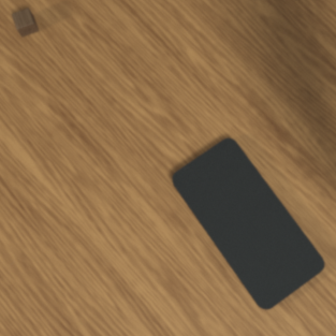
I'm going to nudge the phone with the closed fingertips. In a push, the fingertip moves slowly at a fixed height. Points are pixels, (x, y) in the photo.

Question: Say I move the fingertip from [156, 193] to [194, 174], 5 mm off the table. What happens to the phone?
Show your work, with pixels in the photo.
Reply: In the photo, it goes mostly right.
The center of mass is at [246, 221].
The push's line passes above the center of mass.
Pushing right, above the center of mass, turns it clockwise.
Answer: It slides, and turns clockwise by about 15° (seen from above).
